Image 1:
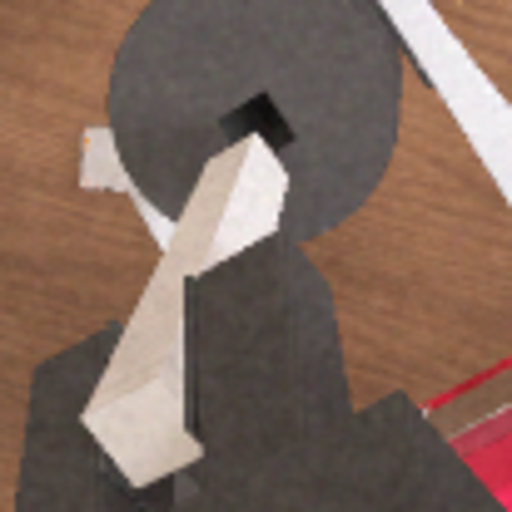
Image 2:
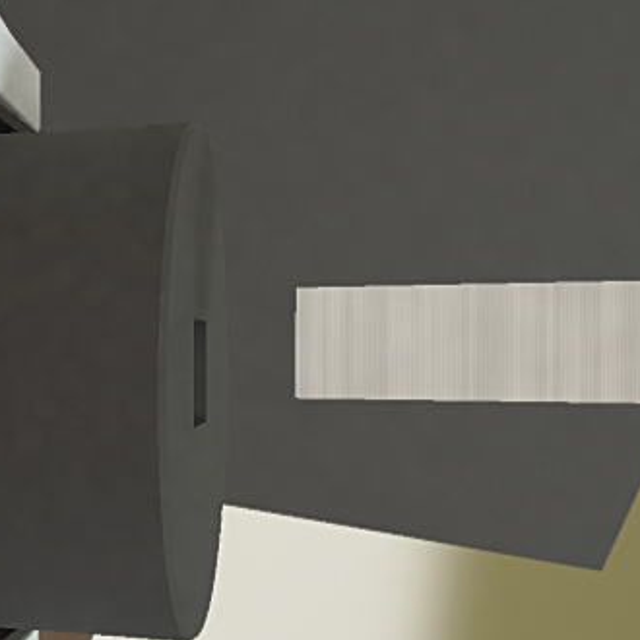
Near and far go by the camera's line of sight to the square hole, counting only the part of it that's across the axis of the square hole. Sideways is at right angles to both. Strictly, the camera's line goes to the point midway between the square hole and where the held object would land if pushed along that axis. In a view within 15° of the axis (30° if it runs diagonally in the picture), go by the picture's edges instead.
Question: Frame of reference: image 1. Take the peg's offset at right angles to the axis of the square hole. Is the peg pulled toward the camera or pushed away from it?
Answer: pushed

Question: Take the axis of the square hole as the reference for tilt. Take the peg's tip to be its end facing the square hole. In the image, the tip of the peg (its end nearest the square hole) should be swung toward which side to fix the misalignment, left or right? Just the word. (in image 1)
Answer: right

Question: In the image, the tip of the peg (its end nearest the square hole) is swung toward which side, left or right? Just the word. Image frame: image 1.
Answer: left

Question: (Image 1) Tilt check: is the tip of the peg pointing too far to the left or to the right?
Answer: left
